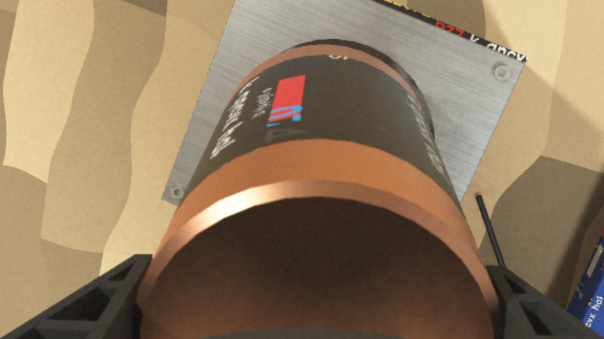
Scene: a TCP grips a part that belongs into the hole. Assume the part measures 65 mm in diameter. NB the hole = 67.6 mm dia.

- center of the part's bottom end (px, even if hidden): [323, 144]
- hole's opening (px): [330, 142]
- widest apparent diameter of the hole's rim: 205 px
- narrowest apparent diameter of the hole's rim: 198 px
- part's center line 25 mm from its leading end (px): [322, 177]
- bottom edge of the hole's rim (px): [330, 242]
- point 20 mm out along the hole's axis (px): [318, 151]
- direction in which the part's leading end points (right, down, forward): [0.01, -0.33, 0.94]
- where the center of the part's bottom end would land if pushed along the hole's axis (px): [329, 140]
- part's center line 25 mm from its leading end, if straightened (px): [306, 157]
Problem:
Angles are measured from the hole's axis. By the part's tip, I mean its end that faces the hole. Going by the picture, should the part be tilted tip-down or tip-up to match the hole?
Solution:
tip-down
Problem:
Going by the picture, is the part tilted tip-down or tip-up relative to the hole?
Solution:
tip-up
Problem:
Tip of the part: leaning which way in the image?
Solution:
Left
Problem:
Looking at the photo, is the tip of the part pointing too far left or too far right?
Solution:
It's pointing too far left.
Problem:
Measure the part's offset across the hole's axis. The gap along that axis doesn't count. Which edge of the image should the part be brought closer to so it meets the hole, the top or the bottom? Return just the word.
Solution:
bottom
